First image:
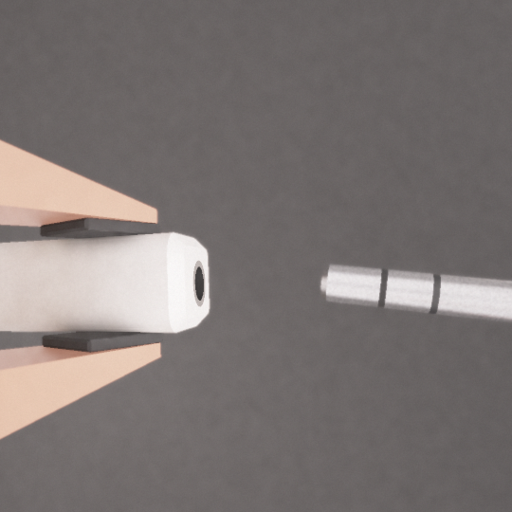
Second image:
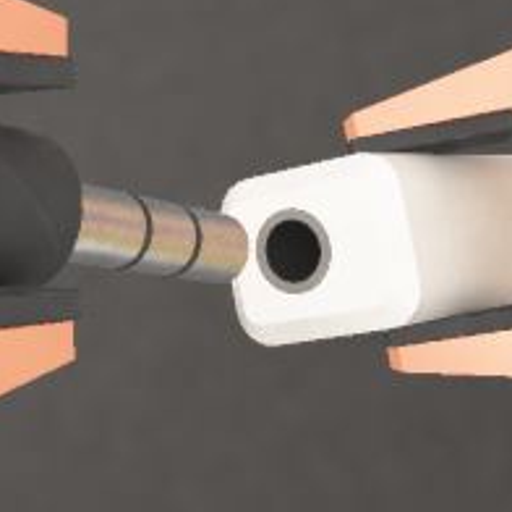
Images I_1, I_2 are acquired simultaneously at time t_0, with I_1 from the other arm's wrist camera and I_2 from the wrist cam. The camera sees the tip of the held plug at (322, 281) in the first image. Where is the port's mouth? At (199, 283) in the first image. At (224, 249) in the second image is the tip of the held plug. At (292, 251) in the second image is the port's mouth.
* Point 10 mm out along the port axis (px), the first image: (250, 282)
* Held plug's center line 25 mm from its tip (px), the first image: (492, 299)
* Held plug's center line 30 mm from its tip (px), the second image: (17, 212)
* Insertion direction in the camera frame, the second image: [0.63, 0.03, 0.78]
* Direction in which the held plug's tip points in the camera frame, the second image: [0.61, 0.17, 0.77]
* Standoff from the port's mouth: 23 mm
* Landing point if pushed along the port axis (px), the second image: (344, 239)
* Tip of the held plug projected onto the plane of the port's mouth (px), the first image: (190, 285)
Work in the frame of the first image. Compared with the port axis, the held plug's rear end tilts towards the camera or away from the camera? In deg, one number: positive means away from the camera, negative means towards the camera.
-2
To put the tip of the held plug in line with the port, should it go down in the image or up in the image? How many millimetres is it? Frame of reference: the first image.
0 mm
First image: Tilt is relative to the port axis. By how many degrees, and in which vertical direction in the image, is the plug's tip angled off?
8° up
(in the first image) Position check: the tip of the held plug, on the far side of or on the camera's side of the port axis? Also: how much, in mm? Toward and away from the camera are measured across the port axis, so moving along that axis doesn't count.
Camera's side, 6 mm
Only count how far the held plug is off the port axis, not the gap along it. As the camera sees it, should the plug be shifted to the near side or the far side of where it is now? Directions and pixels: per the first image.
the far side
